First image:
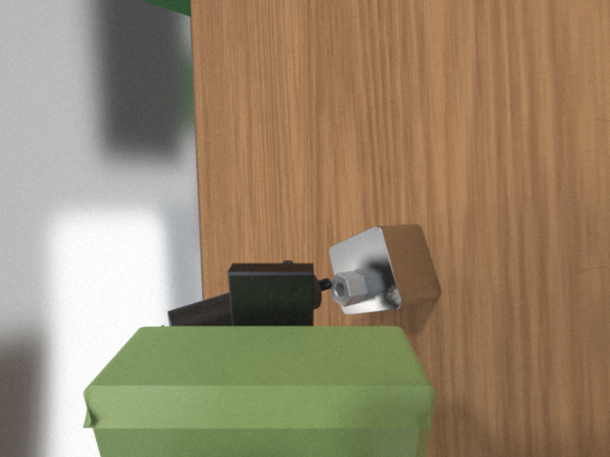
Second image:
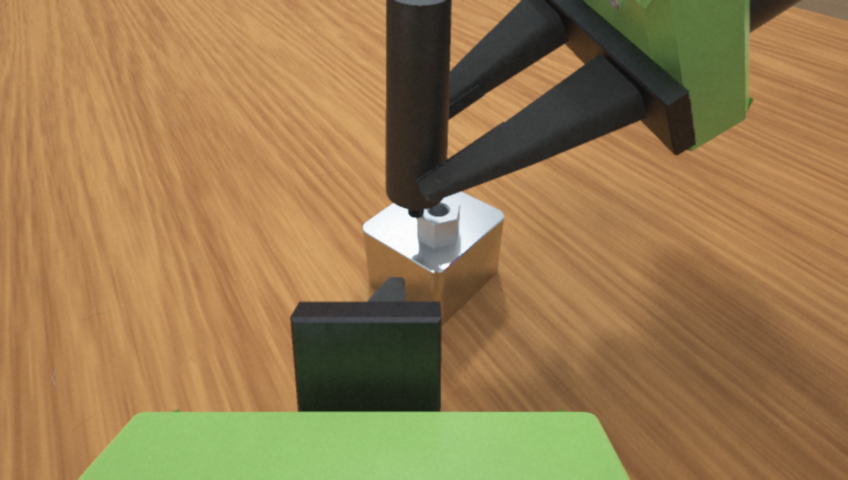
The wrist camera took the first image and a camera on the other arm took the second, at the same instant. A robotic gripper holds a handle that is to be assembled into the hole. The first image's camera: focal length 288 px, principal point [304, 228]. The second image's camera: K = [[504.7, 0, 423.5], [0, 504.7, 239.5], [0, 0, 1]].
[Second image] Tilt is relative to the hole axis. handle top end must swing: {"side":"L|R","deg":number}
{"side":"L","deg":2}

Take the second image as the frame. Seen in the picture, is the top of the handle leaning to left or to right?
right

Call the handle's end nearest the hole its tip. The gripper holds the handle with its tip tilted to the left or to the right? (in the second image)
The tip is tilted to the left.

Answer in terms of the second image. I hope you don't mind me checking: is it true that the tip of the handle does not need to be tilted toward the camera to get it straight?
No

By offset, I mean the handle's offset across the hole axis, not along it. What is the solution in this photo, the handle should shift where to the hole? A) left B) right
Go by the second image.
B

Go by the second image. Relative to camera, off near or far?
Near

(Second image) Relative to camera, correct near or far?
Far

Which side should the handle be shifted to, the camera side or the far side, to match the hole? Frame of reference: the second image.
The far side, 2.4 mm.
